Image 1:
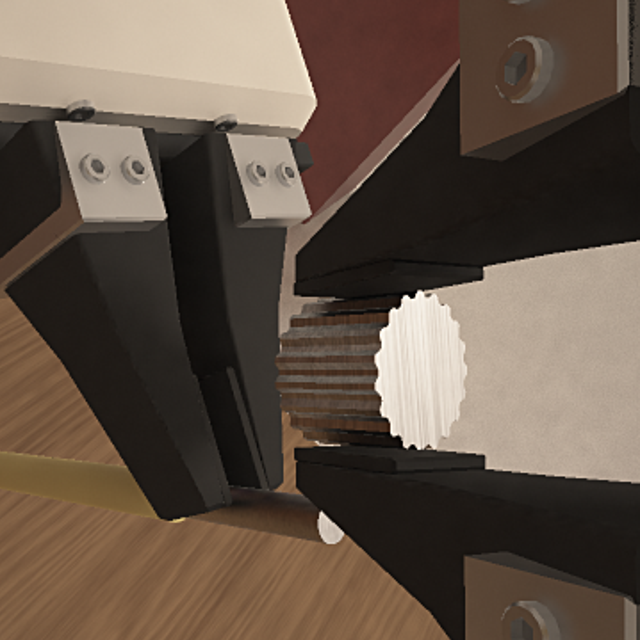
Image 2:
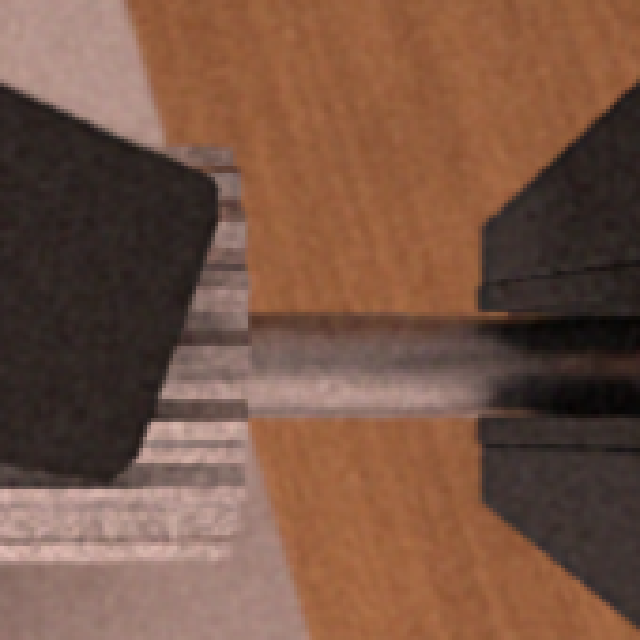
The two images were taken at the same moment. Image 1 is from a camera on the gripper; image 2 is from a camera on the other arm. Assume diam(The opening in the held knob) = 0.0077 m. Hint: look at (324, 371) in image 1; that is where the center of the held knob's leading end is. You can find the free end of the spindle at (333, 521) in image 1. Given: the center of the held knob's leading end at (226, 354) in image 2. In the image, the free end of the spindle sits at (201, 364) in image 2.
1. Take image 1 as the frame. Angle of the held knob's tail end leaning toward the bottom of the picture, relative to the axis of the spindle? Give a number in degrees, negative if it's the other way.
1
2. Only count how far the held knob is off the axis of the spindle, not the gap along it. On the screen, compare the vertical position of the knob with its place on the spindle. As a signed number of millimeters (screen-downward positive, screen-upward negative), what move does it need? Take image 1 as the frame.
+24 mm
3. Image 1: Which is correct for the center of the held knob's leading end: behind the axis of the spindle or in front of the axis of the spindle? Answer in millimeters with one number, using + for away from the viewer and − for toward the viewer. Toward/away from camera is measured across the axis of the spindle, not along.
-6
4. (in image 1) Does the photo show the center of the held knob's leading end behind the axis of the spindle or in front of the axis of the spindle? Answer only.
In front
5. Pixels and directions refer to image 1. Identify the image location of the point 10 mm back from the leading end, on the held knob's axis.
(376, 371)
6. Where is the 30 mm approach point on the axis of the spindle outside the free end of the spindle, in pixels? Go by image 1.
(507, 548)
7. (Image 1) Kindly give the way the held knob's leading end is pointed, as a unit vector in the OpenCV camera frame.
[-0.66, -0.01, 0.75]
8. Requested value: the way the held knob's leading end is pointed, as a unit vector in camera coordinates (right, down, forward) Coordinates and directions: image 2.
[0.99, 0.00, 0.15]
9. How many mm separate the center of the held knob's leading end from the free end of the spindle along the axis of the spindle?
1 mm
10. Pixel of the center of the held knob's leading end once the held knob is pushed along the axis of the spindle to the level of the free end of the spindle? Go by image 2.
(248, 354)
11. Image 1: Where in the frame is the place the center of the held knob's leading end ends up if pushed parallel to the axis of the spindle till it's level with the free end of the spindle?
(318, 371)
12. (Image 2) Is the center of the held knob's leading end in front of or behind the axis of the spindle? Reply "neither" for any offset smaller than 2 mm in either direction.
In front
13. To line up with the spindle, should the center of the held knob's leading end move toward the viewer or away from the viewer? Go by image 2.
Away
